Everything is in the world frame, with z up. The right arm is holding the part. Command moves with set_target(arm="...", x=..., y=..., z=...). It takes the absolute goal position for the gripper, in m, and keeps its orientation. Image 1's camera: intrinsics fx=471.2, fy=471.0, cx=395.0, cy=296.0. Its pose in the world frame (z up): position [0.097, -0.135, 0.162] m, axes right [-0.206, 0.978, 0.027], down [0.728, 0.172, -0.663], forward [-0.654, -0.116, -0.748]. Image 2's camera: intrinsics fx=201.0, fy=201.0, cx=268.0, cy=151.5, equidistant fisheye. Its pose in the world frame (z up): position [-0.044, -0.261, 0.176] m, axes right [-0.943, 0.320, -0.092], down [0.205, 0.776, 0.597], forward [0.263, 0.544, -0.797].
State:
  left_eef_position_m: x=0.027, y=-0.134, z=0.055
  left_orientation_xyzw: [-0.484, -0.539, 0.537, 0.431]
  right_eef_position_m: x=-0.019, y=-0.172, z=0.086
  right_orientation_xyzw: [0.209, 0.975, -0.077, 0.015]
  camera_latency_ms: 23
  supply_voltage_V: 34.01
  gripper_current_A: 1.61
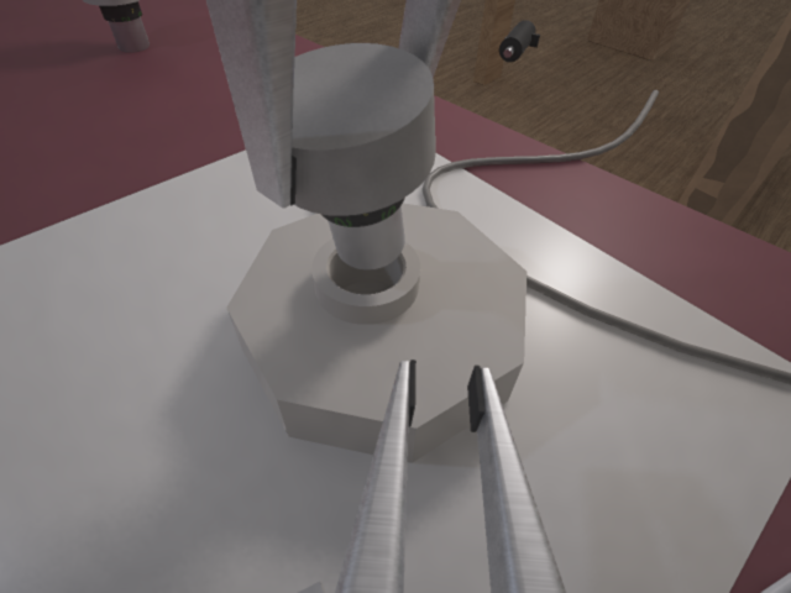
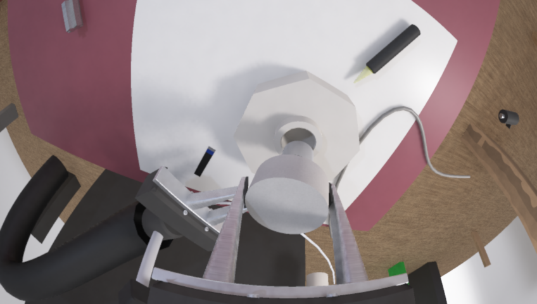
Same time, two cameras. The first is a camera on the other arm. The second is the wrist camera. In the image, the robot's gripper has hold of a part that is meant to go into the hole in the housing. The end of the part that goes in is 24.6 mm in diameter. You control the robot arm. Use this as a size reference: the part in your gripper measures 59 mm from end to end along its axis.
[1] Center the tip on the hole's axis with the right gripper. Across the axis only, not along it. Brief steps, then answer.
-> Now at x=-0.019, y=-0.172, z=0.086
Move by x=-0.001, y=-0.002, z=0.000
x: -0.019 - 0.001 = -0.020
y: -0.172 - 0.002 = -0.174
z: 0.086 + 0.000 = 0.086
Answer: set_target(arm="right", x=-0.020, y=-0.174, z=0.086)
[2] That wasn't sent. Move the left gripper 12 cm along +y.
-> set_target(arm="left", x=0.027, y=-0.014, z=0.055)
